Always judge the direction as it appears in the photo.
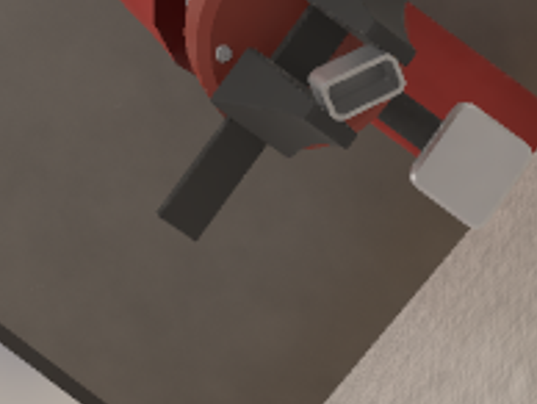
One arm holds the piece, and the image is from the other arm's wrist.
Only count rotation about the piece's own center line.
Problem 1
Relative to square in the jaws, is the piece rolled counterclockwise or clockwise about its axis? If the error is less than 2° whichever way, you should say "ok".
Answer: Clockwise
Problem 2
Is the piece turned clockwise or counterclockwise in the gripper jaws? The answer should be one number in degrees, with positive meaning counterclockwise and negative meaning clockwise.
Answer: -29.7
